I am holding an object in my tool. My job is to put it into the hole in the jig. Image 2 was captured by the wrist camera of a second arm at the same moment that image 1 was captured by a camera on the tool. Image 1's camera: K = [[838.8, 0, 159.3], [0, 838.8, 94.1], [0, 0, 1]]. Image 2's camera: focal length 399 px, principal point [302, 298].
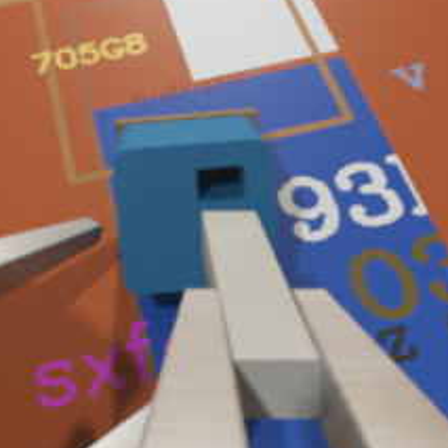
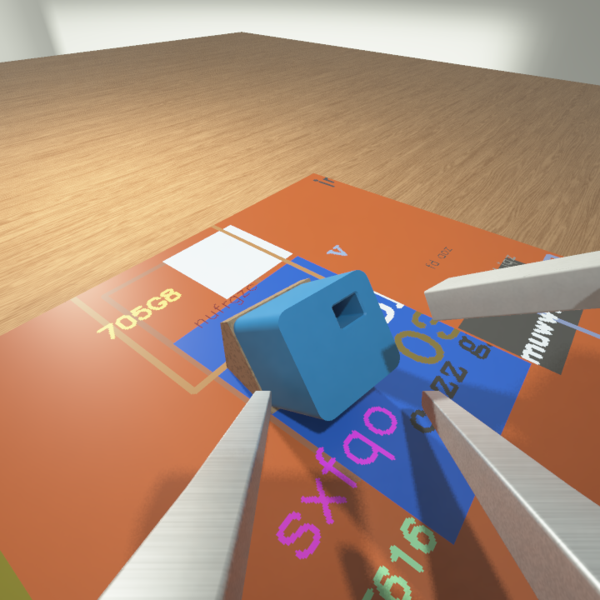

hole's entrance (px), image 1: [221, 184]
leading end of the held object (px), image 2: [441, 299]
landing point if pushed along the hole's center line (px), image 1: [216, 183]
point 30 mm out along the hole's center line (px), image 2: [408, 303]

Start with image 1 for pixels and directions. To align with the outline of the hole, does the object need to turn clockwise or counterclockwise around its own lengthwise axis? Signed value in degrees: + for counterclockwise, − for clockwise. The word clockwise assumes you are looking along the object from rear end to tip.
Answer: 5

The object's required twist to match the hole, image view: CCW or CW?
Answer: CCW
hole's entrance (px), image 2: [349, 310]
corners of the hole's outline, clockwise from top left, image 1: [197, 170], [242, 167], [245, 198], [199, 202]

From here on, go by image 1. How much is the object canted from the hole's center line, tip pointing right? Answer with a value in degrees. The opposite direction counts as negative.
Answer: -1

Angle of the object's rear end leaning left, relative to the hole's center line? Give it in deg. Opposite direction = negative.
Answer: -1
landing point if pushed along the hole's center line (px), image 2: [346, 310]
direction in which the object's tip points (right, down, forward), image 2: [-0.54, 0.11, 0.83]
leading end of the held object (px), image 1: [228, 229]
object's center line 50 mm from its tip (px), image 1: [254, 314]
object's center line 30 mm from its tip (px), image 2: [551, 284]
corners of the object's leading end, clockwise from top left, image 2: [423, 291], [449, 277], [459, 305], [433, 321]
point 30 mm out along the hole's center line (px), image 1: [229, 214]

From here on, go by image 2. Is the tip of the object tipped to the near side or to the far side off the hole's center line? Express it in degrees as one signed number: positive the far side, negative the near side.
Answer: -1
